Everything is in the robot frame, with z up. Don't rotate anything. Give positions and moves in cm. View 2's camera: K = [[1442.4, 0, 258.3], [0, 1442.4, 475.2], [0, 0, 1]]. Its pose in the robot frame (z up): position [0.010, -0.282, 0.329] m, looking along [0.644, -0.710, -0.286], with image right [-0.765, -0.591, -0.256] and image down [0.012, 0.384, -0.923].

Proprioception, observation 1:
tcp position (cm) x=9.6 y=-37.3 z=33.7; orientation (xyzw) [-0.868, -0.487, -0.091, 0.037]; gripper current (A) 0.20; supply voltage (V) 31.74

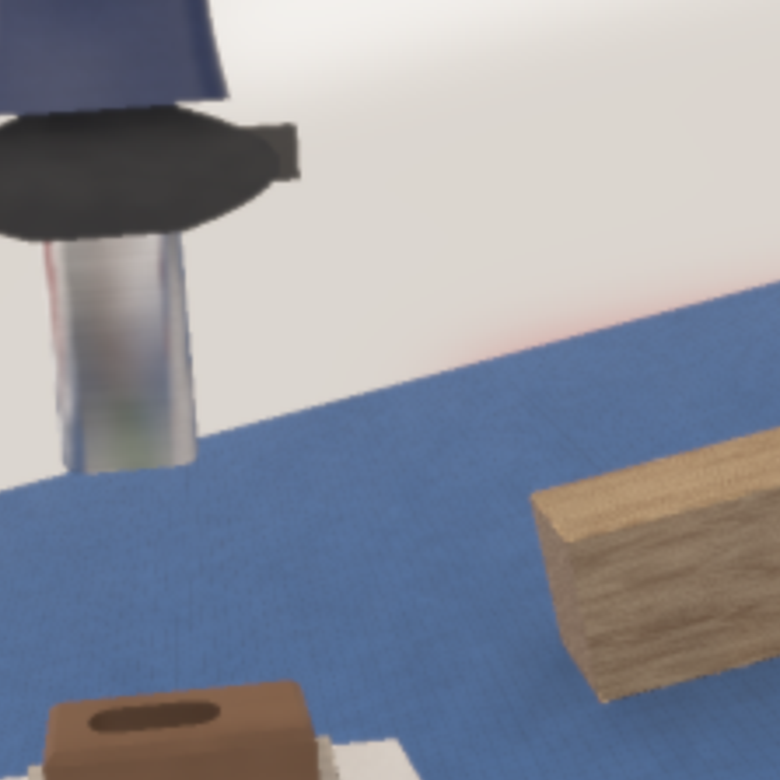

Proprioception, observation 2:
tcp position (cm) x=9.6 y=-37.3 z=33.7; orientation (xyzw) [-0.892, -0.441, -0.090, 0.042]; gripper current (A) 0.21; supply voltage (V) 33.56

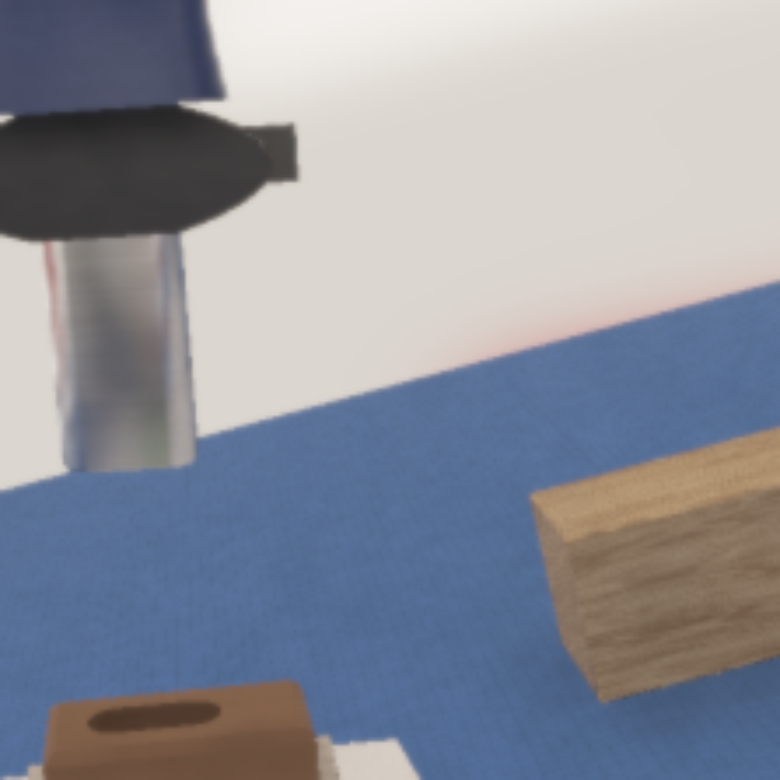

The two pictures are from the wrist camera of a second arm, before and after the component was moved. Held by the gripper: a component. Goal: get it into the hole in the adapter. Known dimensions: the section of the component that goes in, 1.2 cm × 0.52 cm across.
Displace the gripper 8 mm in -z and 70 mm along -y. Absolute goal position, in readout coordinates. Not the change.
x=9.6 y=-44.3 z=32.9

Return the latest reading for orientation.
[-0.892, -0.441, -0.090, 0.042]
